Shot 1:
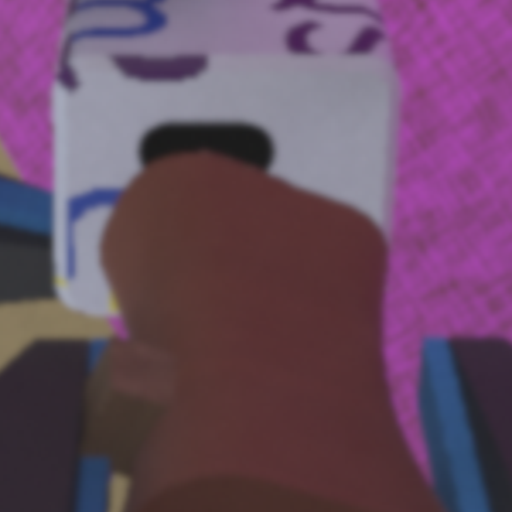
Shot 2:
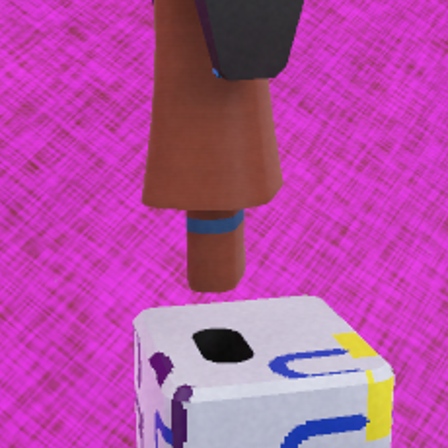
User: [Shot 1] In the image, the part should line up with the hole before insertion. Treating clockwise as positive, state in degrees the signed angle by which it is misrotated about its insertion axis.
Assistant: +23.1°
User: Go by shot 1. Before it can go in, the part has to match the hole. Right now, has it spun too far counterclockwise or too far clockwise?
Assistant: clockwise
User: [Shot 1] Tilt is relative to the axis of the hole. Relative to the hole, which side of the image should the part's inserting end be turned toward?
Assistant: Right
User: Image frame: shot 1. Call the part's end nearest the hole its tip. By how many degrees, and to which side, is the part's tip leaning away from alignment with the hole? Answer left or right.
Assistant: 2.4 degrees, left
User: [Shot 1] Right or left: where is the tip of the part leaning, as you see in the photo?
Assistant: left
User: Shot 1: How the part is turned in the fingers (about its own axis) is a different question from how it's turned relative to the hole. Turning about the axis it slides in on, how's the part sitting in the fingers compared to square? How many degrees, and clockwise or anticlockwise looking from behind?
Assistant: 23.1 degrees clockwise
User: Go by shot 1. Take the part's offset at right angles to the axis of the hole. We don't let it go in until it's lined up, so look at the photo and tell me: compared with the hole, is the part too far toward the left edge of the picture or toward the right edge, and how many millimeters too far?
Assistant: Toward the right edge, 2.2 mm
